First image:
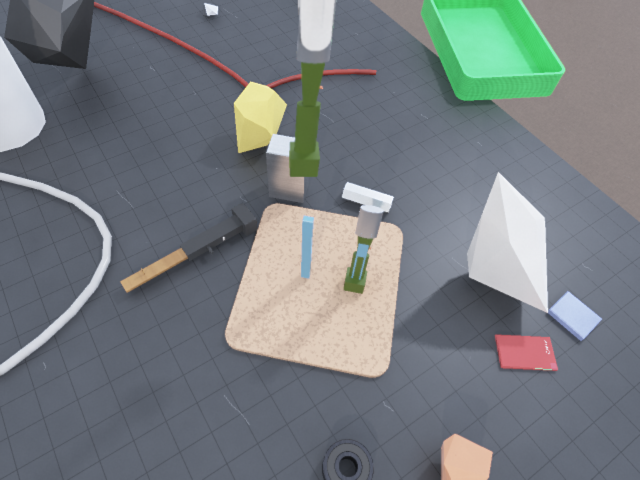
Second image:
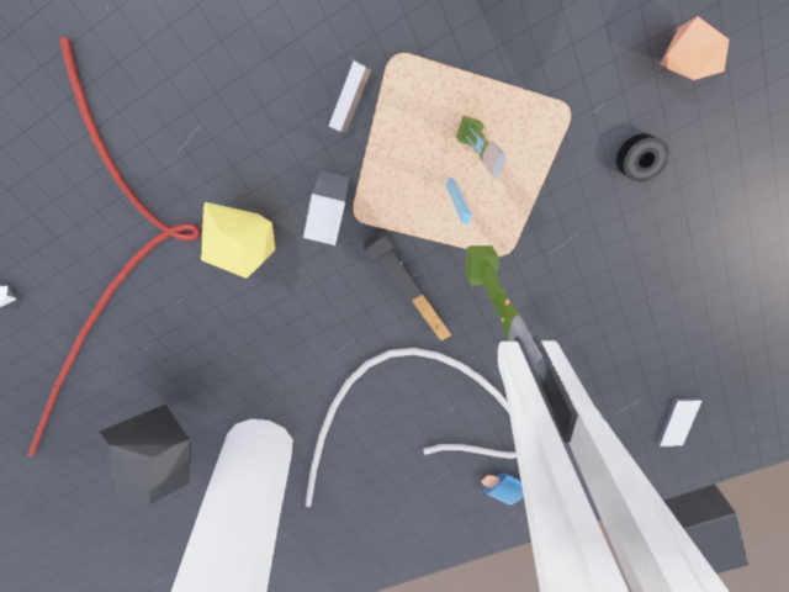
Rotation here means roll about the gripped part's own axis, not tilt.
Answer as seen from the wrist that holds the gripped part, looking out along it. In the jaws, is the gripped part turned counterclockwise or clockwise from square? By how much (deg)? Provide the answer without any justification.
0°
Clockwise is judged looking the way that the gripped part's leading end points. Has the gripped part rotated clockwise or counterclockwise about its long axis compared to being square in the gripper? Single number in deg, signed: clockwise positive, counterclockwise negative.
0
